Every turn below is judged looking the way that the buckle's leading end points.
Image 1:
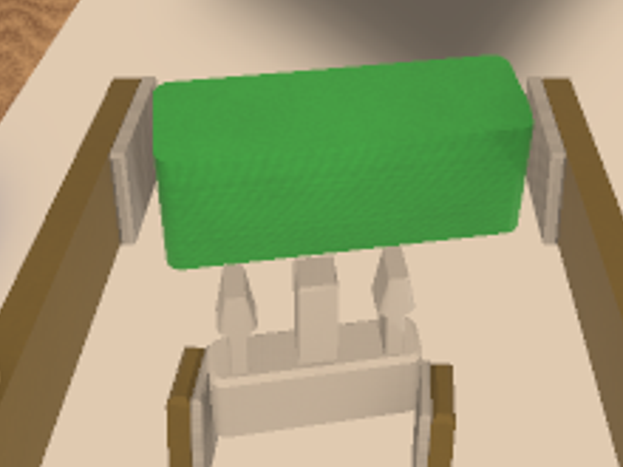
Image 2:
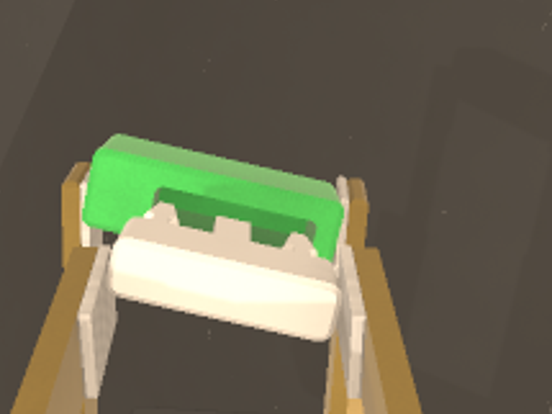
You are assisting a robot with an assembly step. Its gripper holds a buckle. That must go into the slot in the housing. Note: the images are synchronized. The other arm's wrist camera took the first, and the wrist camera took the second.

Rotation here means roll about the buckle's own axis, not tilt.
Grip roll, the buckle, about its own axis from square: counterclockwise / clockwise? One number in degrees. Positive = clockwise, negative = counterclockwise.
13
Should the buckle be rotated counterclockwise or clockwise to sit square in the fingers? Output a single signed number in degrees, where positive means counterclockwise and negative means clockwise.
13
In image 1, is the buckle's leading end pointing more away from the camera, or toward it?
Toward
